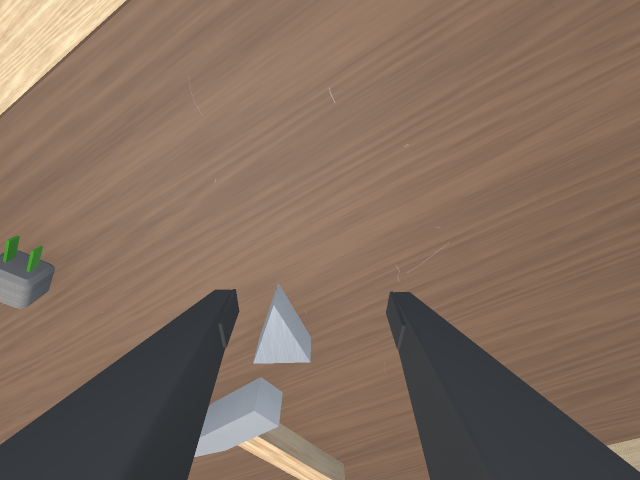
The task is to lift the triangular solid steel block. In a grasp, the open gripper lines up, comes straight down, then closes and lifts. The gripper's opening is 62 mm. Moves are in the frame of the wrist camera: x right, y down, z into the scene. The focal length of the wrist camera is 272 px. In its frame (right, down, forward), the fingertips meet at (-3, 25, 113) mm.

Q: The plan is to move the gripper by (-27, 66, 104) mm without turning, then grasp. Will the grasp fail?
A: Yes.

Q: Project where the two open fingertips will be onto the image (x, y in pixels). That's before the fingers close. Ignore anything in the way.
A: (244, 354) and (321, 355)

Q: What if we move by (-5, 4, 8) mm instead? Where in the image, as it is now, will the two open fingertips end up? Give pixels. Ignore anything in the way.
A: (232, 305) and (372, 306)
